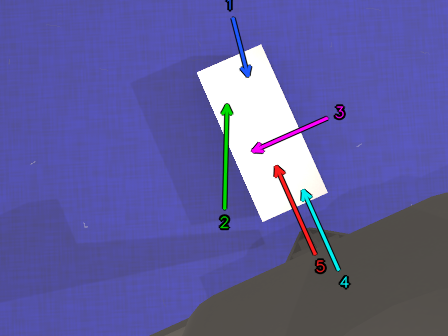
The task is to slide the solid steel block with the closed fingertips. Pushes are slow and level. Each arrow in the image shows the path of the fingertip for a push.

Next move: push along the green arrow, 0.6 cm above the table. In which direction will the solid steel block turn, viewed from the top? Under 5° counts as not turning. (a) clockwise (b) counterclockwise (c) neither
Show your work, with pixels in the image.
The push goes from (224, 208) to (227, 105).
In the image, it goes mostly up.
The center of mass is at (261, 132).
The push's line passes left of the center of mass.
Pushing up, left of the center of mass, turns it clockwise.
Answer: a
